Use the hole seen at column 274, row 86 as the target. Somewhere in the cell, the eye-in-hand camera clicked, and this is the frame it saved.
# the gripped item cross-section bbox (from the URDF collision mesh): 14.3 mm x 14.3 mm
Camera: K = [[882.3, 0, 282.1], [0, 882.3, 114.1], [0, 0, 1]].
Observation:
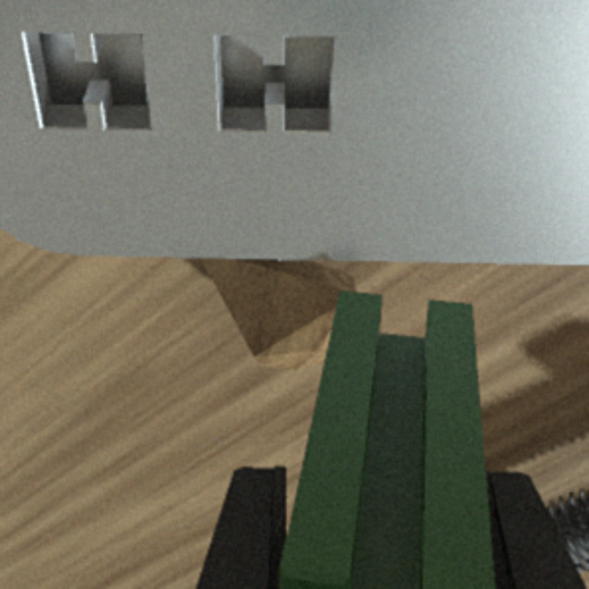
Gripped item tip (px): x=401, y=352
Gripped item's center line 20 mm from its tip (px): x=392, y=474
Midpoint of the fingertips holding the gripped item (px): x=378, y=482
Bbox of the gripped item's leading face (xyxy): [338, 293, 468, 409]
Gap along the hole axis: 41.1 mm
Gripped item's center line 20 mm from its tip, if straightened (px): x=419, y=525
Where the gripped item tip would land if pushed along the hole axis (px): x=377, y=131
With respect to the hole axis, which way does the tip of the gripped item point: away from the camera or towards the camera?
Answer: Away
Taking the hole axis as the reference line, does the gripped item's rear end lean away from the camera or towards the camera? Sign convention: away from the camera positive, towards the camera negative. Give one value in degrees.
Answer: -19
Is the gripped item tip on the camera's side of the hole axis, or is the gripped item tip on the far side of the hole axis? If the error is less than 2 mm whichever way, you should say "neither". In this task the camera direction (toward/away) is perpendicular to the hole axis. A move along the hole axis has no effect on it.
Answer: Far side
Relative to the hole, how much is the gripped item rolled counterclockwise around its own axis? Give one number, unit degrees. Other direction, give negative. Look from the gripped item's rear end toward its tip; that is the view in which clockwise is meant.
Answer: 0
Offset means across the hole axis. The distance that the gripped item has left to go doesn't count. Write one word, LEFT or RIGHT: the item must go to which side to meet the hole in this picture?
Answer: LEFT
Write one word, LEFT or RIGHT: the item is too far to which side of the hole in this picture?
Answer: RIGHT
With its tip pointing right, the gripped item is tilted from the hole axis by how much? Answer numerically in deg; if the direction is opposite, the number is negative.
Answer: 7
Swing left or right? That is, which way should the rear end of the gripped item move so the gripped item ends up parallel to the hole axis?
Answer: Right
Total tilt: 20°
